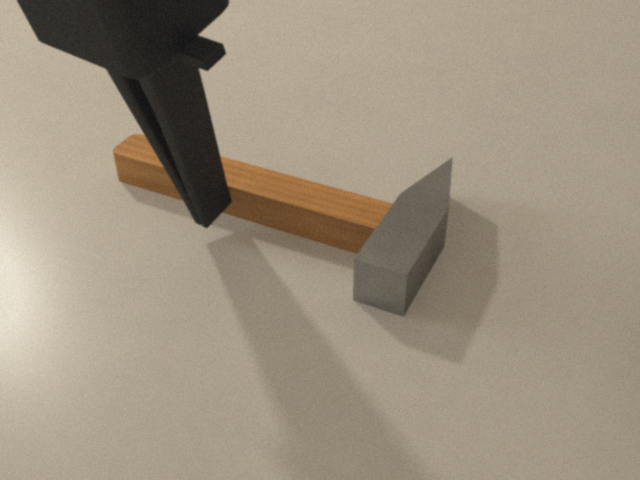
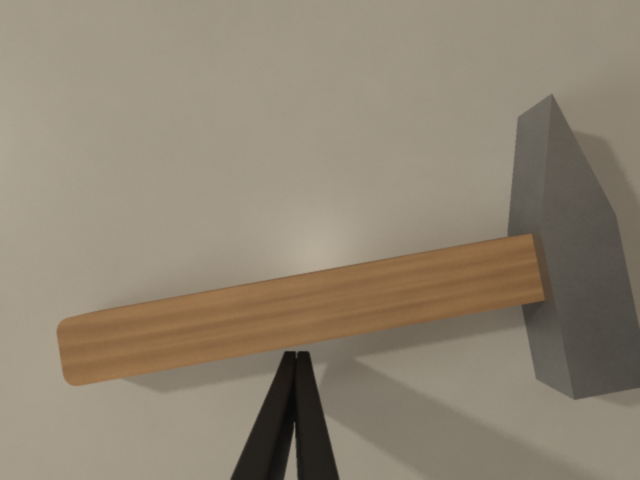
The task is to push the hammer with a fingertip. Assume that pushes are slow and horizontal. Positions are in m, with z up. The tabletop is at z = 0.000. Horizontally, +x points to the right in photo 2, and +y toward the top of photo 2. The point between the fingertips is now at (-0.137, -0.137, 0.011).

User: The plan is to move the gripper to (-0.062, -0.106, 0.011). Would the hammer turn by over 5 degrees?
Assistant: Yes.

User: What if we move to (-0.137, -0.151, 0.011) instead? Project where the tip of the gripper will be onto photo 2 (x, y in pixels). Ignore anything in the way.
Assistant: (296, 416)

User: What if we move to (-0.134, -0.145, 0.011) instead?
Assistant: (305, 399)
